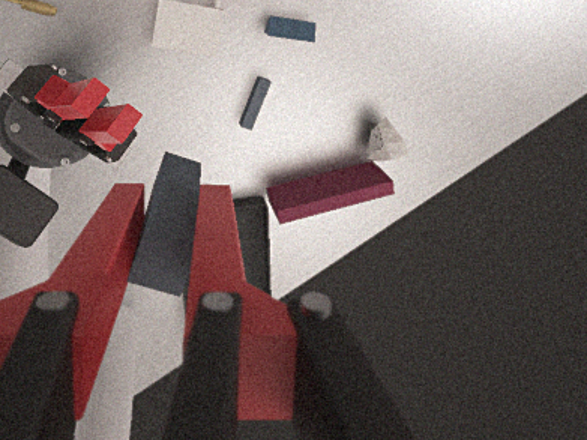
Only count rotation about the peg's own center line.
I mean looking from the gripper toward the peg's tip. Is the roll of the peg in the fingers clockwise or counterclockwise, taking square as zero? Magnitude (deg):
18° clockwise
